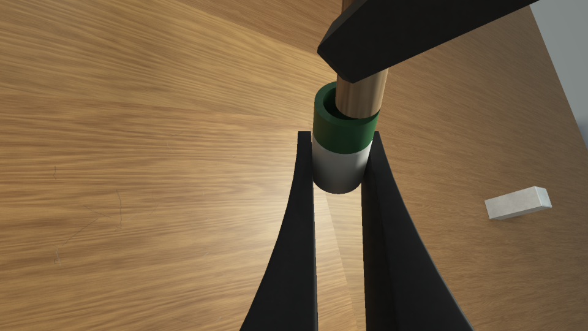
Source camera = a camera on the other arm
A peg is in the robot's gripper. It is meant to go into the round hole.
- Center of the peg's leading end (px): [358, 101]
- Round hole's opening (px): [347, 102]
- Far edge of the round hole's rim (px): [350, 86]
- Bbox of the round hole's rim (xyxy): [323, 85, 371, 120]
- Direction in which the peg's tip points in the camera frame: [0.04, 0.59, 0.81]
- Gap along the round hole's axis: 1 mm
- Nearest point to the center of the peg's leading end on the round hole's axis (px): [347, 98]
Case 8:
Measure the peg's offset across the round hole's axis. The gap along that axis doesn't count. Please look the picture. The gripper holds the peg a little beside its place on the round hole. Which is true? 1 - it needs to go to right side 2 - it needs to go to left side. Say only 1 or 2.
2
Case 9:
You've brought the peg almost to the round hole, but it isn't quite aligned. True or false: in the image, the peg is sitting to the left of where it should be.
False
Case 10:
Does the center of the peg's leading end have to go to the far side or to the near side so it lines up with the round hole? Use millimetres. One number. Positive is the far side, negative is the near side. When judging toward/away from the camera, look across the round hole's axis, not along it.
0
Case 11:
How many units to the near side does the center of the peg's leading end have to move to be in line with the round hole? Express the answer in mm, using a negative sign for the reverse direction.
0
